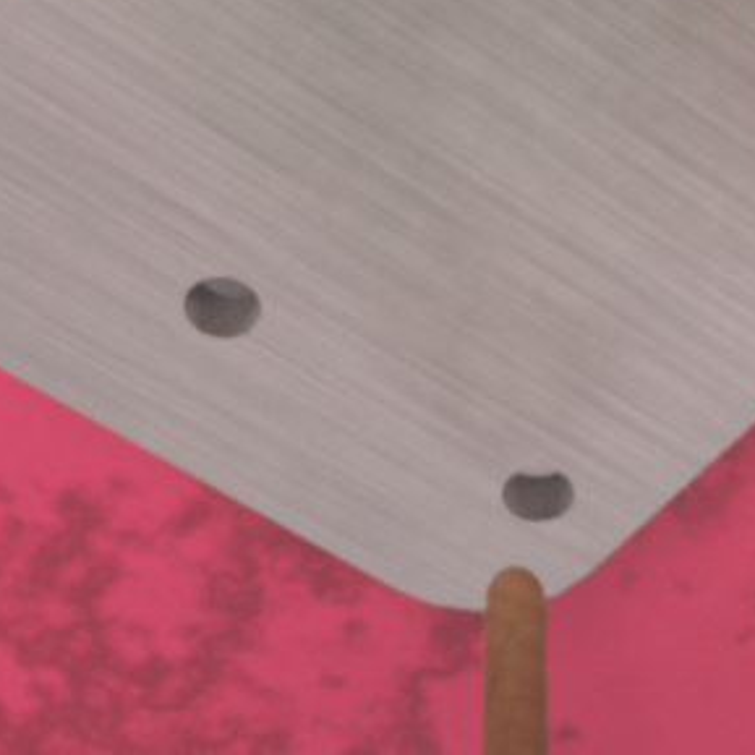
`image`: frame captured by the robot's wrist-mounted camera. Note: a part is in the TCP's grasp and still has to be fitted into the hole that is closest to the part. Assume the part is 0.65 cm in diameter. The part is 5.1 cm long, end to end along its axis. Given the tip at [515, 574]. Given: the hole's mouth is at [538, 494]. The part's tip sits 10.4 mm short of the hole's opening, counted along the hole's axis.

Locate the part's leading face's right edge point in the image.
[528, 574]
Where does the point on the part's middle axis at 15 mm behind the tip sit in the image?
[515, 705]
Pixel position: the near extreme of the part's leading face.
[515, 564]
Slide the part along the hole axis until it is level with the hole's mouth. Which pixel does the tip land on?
[515, 495]
